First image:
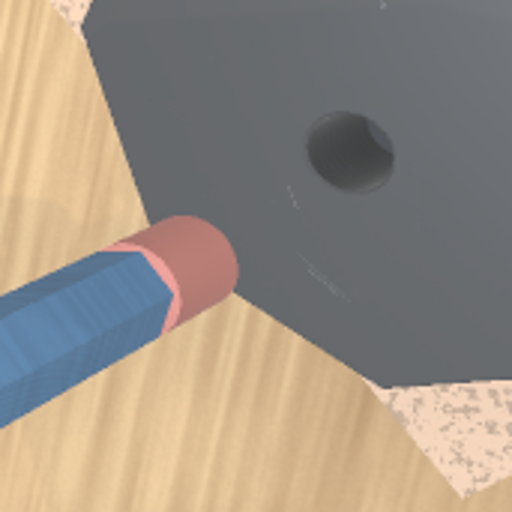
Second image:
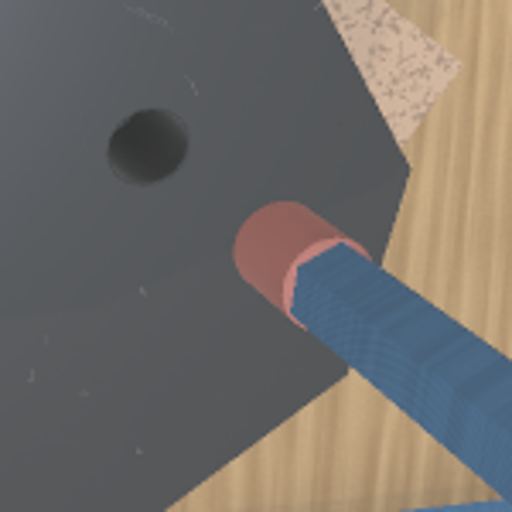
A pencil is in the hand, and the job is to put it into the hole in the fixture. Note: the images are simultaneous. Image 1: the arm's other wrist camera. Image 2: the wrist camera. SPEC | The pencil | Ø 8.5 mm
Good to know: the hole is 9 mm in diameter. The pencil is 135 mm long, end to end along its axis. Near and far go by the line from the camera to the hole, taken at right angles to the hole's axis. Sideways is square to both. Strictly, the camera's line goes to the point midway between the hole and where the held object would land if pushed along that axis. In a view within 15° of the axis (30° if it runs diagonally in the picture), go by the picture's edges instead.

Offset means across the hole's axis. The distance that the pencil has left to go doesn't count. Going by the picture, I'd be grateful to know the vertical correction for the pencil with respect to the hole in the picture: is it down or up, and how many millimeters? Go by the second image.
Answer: Down, 3 mm
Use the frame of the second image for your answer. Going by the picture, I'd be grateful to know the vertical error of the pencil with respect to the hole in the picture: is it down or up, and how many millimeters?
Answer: Up, 3 mm
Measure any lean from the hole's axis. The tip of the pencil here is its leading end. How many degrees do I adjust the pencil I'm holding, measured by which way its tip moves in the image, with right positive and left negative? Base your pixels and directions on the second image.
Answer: 2.1°
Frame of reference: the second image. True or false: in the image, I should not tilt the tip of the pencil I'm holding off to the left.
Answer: True
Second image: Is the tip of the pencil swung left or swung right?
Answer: It's swung left.
